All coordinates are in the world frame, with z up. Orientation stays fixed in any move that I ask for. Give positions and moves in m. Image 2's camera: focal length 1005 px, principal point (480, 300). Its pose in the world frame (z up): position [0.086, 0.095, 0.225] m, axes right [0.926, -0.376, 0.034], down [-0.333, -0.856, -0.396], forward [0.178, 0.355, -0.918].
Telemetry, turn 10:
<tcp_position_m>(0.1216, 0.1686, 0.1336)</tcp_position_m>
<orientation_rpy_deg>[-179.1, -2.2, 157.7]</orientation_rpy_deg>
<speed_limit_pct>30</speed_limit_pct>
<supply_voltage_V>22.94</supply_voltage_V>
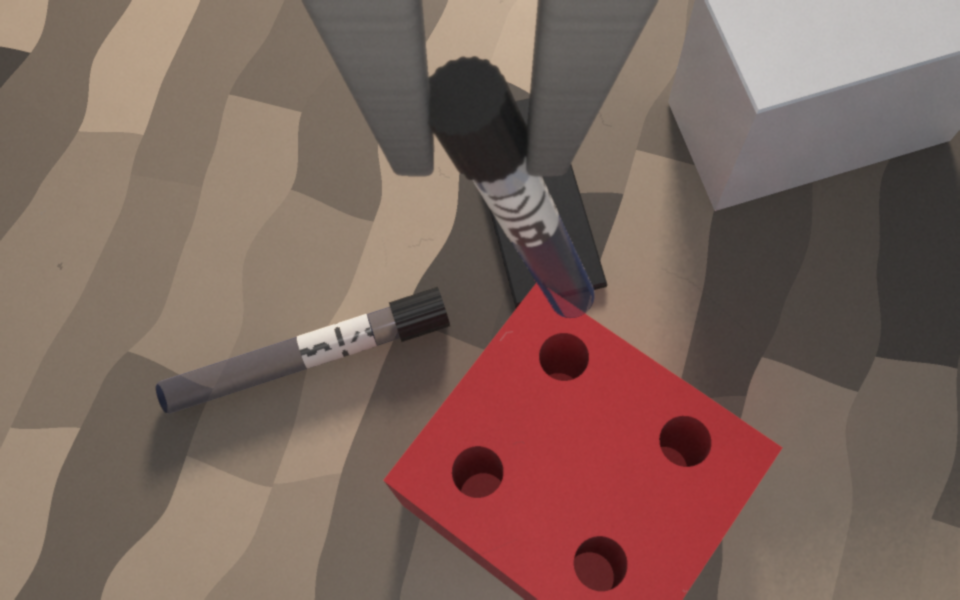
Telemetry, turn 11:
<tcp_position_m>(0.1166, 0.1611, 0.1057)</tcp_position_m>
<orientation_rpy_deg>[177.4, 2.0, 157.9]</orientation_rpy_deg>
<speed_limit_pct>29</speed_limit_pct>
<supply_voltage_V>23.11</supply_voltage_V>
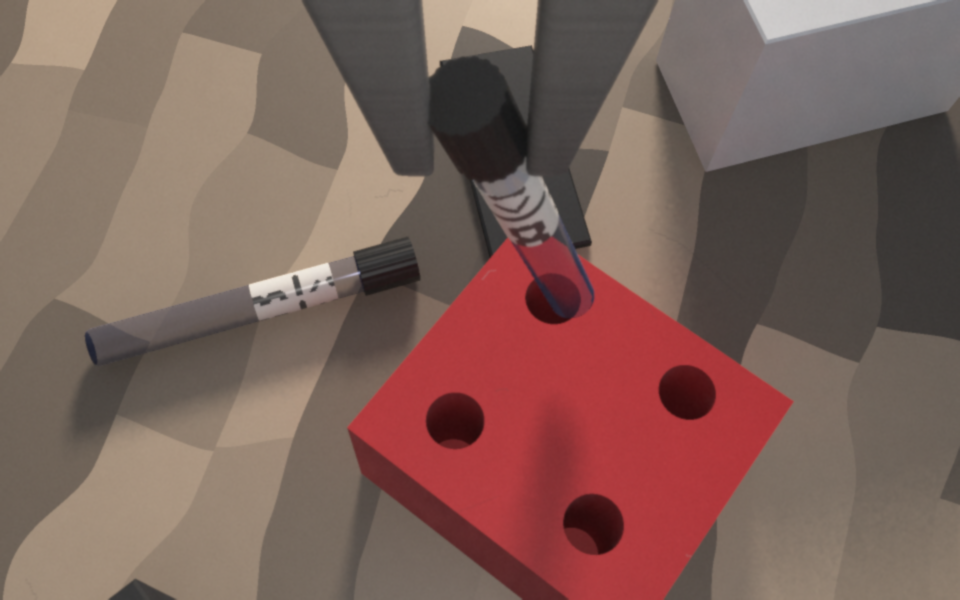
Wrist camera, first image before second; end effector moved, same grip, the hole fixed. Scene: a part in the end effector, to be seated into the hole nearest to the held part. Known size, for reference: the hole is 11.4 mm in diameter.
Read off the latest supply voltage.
23.11 V

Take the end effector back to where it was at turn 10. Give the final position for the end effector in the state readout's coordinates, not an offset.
(0.1216, 0.1686, 0.1336)

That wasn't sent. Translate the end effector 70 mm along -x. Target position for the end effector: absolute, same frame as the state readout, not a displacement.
(0.0466, 0.1611, 0.1057)
